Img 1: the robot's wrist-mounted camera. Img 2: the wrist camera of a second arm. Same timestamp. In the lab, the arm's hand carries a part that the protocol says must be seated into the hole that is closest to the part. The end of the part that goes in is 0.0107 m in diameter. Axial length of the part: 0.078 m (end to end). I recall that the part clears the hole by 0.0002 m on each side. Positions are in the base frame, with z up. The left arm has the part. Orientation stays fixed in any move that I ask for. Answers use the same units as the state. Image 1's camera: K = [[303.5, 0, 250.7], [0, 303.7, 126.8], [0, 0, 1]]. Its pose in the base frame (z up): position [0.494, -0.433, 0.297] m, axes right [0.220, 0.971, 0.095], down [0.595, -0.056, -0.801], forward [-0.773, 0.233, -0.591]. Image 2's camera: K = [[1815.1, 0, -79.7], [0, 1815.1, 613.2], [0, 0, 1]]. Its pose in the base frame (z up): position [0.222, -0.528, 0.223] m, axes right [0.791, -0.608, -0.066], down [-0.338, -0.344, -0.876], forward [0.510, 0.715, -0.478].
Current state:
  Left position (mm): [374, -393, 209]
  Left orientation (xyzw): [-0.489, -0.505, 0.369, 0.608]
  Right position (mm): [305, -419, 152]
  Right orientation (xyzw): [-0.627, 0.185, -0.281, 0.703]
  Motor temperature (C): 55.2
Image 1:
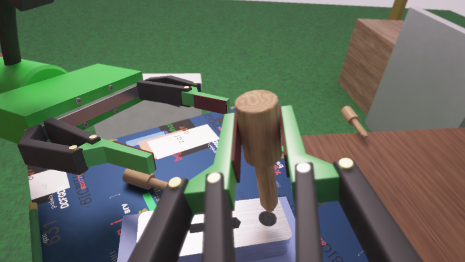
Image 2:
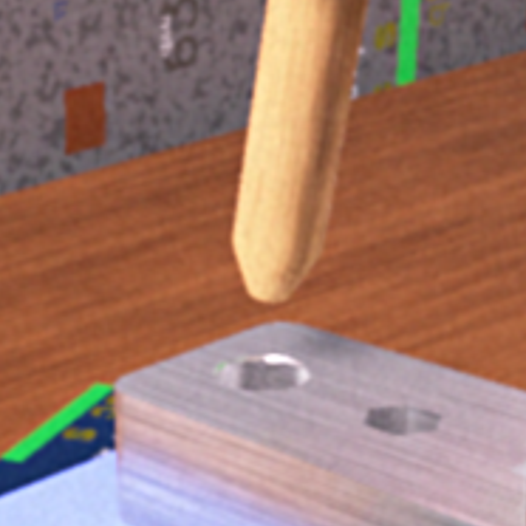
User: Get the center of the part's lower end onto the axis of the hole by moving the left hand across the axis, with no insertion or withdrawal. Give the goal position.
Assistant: [373, -393, 209]

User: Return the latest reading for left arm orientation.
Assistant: [-0.489, -0.505, 0.369, 0.608]

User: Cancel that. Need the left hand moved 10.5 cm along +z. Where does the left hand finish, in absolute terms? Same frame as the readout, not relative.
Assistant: [374, -393, 314]
